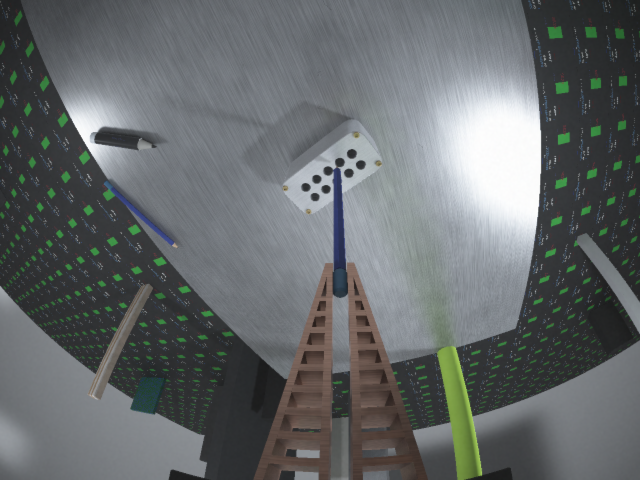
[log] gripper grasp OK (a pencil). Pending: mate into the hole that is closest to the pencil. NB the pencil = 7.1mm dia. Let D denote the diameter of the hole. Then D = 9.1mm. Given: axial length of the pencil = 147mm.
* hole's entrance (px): (339, 162)
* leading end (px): (336, 166)
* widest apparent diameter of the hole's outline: 10 px
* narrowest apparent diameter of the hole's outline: 9 px
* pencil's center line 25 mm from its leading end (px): (337, 178)
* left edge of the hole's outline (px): (334, 162)
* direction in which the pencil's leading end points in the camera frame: [0.04, -0.62, 0.79]
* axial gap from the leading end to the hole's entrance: 5.4 mm
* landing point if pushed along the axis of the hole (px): (336, 164)
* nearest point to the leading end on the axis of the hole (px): (339, 164)
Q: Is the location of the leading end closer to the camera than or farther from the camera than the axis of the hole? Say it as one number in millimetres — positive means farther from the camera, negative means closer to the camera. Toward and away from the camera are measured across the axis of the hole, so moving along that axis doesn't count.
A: 1.3
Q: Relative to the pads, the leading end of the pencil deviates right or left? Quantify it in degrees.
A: 0 deg
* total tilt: 0 deg
